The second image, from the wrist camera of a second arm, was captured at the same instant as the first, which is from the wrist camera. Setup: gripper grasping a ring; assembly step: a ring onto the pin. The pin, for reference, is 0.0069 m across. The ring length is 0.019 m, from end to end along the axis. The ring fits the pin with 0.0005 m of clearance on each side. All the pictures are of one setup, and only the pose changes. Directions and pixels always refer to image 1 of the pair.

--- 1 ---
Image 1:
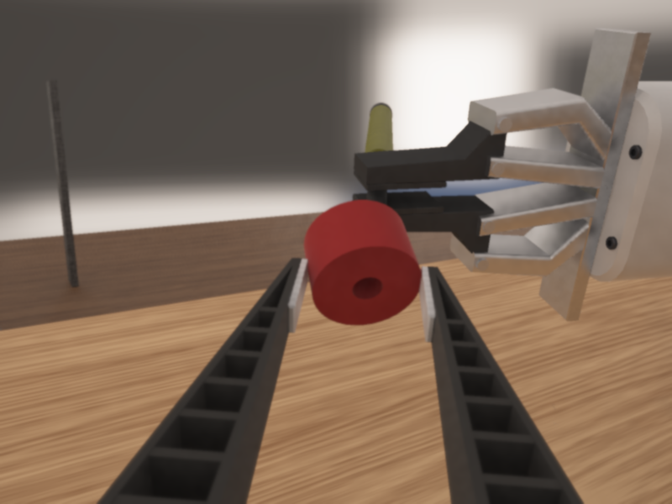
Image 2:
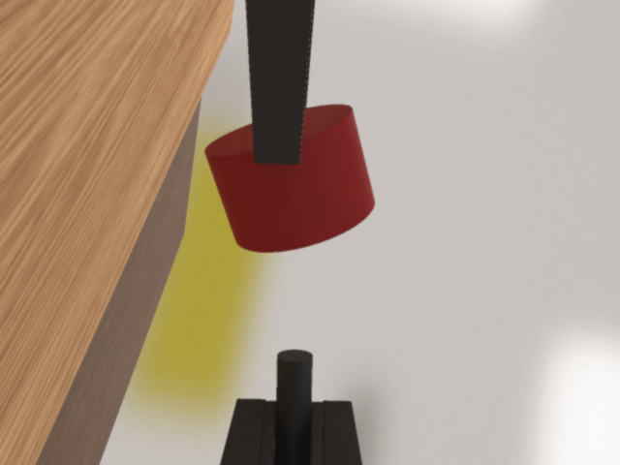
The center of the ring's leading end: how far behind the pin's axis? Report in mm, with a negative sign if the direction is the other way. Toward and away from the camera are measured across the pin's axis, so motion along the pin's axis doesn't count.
-1.1

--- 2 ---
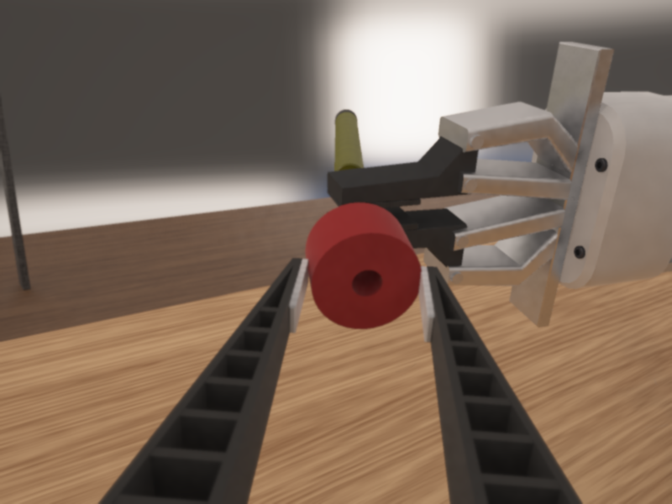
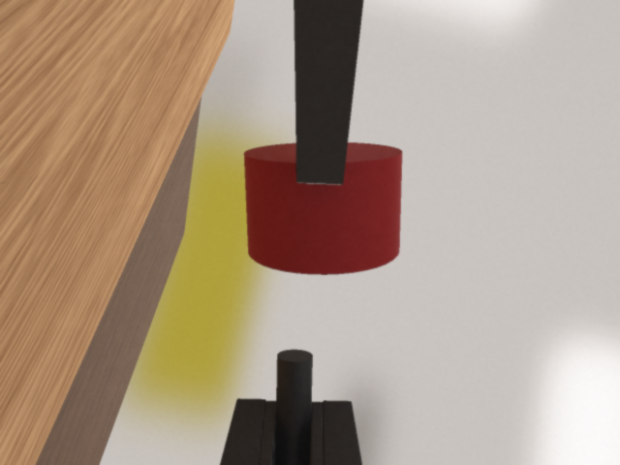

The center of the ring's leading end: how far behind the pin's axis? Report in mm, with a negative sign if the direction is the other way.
-4.9
